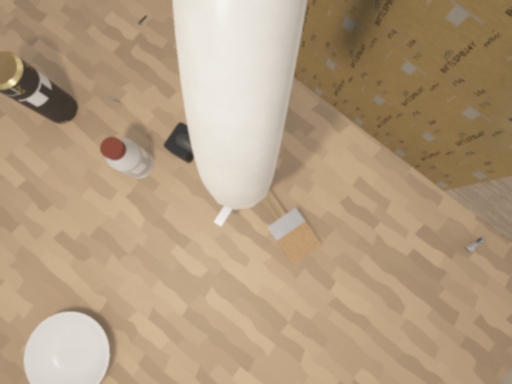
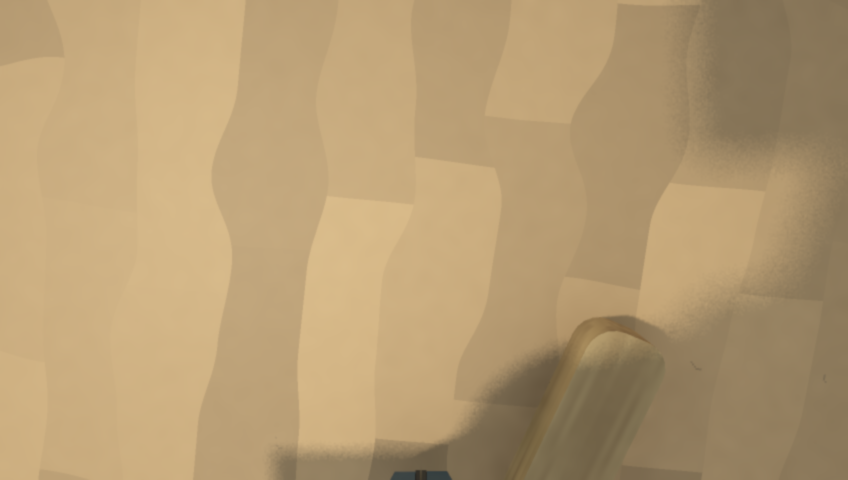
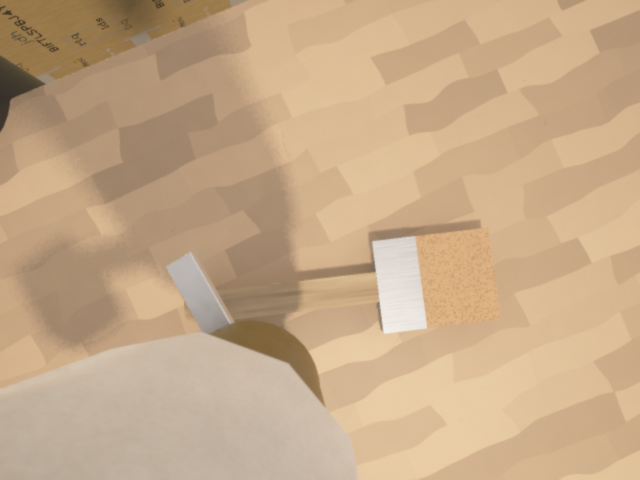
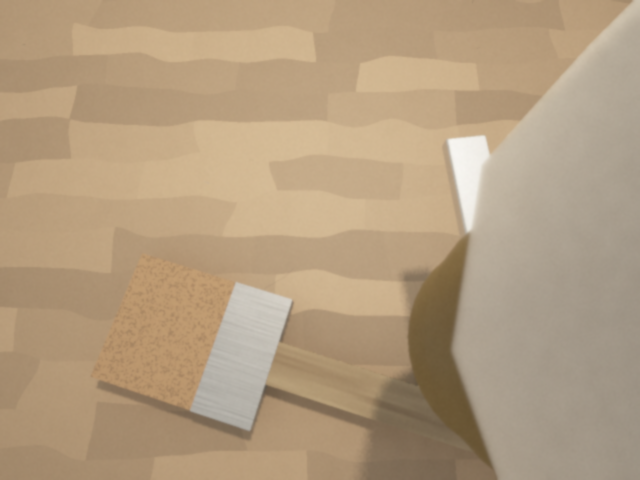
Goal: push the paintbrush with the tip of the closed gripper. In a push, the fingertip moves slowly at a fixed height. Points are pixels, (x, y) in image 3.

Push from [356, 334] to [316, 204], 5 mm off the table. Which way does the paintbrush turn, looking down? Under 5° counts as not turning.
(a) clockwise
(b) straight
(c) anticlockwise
a
